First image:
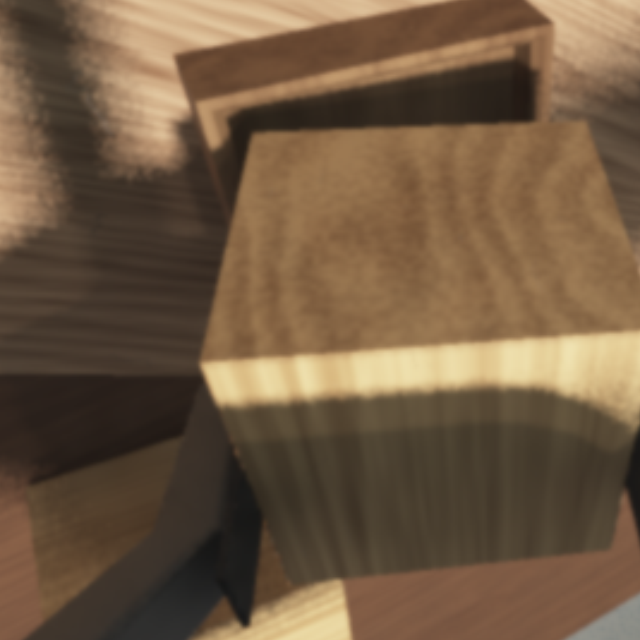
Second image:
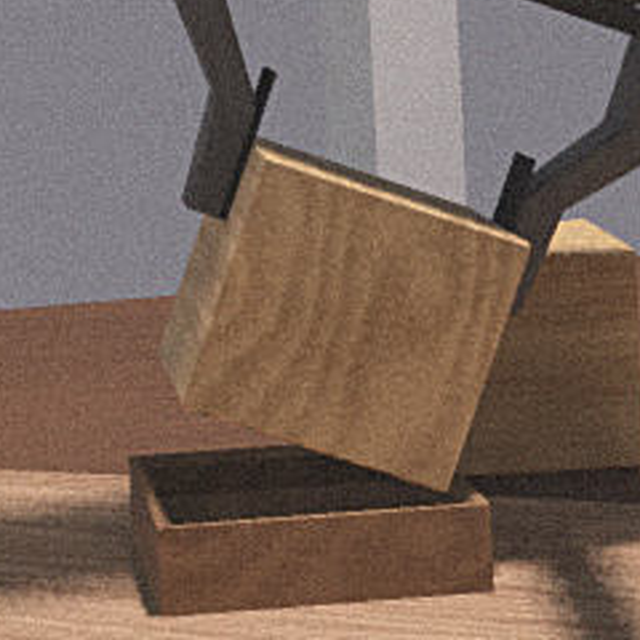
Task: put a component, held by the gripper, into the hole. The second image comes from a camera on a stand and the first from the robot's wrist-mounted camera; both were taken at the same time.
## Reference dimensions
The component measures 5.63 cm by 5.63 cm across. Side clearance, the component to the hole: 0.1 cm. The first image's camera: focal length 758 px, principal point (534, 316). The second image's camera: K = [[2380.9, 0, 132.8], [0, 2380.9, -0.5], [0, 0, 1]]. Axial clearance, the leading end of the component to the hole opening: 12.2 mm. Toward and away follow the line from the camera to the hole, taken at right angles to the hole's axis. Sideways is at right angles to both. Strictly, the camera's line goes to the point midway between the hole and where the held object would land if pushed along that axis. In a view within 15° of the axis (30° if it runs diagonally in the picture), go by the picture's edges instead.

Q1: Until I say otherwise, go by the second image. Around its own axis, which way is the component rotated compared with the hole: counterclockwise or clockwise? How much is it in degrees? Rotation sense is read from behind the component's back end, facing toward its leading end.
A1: Clockwise, 1°
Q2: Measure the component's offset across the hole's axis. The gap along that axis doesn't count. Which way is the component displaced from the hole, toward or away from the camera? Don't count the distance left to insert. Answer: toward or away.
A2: away
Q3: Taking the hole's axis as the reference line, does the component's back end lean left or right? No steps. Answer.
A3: Right
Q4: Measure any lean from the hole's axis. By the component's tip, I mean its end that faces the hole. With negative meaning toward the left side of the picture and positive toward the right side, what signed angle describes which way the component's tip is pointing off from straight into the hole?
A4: -22°
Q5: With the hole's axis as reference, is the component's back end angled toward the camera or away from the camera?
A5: Away
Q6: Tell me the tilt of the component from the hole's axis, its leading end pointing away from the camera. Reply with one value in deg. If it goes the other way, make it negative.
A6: -2
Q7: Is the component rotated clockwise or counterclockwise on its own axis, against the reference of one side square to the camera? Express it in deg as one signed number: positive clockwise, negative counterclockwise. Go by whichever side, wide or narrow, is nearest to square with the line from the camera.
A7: -12
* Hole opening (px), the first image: (407, 210)
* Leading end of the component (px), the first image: (432, 251)
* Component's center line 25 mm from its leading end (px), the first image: (438, 343)
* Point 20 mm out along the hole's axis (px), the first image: (449, 268)
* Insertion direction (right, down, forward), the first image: [-0.49, -0.64, 0.59]
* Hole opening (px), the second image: (298, 478)
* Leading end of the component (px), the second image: (294, 419)
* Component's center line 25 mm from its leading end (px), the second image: (332, 307)
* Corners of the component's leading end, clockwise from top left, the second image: (156, 352), (394, 429), (446, 493), (181, 407)
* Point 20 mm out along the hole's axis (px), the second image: (293, 384)
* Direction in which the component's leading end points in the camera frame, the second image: [-0.32, 0.95, 0.02]
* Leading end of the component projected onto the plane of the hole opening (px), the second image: (297, 476)
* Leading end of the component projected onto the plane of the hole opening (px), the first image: (408, 217)
